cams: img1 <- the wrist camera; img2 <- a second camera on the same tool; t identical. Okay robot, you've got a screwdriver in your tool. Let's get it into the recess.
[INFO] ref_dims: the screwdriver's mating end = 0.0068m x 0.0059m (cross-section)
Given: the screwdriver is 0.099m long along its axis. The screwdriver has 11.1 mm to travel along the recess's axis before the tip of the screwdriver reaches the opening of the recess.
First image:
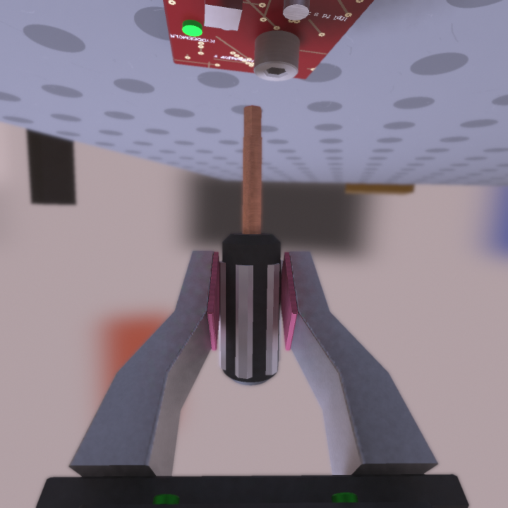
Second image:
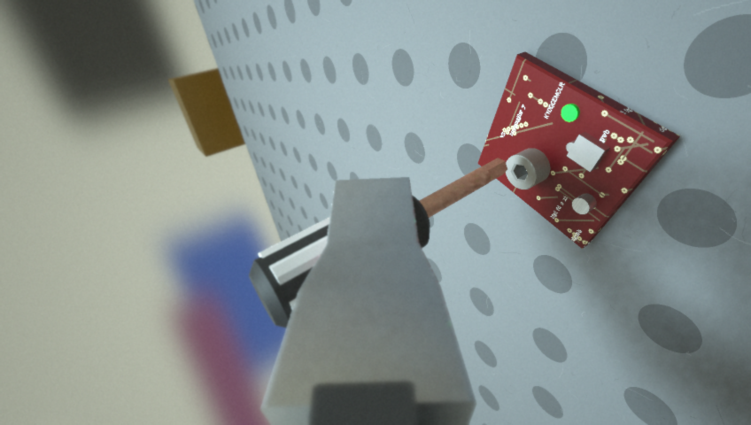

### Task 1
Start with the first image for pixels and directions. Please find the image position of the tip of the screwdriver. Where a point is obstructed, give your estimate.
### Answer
[252, 107]
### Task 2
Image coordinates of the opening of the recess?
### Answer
[275, 72]
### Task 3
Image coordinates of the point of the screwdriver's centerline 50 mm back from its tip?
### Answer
[251, 250]
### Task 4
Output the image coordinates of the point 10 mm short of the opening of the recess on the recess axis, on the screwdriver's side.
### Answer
[274, 104]
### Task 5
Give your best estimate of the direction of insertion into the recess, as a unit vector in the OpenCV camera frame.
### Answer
[0.04, -0.99, -0.16]
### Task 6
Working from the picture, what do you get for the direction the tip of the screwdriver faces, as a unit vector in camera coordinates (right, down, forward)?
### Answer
[0.01, -0.99, -0.13]
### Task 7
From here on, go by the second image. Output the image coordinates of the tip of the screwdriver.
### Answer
[501, 165]
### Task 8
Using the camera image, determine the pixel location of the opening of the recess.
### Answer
[519, 172]
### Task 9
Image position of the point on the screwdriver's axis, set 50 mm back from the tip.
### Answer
[399, 222]
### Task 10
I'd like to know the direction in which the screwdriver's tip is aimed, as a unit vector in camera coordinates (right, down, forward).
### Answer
[0.81, -0.43, 0.40]
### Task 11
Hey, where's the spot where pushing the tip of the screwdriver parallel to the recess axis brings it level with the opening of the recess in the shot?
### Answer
[520, 156]
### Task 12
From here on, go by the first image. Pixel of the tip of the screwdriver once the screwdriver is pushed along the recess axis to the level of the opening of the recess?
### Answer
[254, 73]
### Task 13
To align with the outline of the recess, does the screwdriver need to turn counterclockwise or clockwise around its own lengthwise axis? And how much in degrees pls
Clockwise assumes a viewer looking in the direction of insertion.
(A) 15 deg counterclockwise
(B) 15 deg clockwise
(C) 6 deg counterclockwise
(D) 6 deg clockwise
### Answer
A
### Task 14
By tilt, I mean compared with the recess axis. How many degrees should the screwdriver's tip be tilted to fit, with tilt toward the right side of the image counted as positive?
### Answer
2°
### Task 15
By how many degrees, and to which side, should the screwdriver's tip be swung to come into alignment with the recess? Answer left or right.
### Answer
2 degrees, right
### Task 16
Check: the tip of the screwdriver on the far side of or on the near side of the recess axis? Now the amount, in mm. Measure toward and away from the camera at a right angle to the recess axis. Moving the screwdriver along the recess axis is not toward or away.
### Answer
far side, 1.3 mm
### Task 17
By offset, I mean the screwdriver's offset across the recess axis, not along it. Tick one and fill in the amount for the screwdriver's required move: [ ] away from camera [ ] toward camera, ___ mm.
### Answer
Toward camera, 1.3 mm
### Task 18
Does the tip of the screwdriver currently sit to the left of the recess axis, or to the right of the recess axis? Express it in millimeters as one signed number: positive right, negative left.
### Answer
-7.2
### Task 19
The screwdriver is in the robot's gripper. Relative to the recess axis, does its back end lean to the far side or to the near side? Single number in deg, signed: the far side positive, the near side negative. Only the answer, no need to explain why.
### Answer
-1
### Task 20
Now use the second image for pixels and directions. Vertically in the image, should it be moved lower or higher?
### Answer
Lower
